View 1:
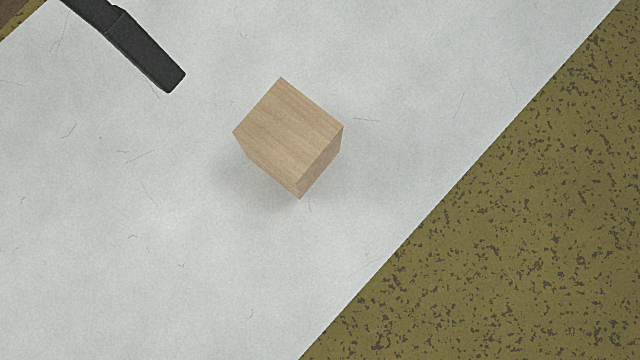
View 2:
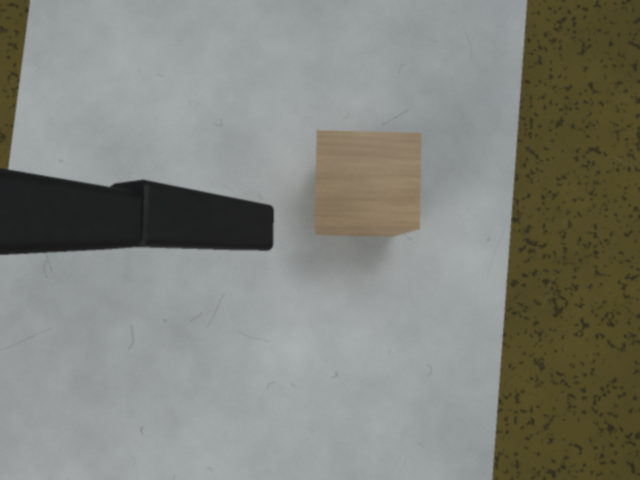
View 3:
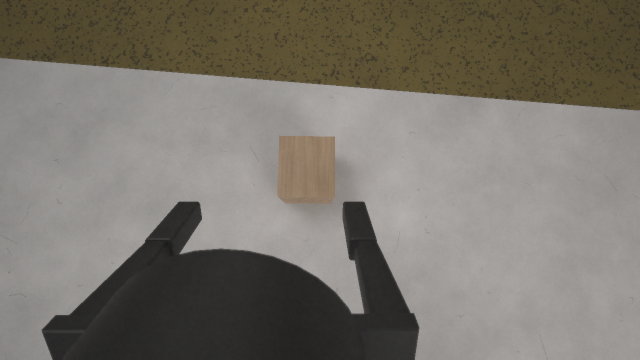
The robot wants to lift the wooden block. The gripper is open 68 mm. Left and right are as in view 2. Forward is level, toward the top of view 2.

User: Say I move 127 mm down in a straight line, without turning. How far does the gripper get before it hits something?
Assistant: About 118 mm
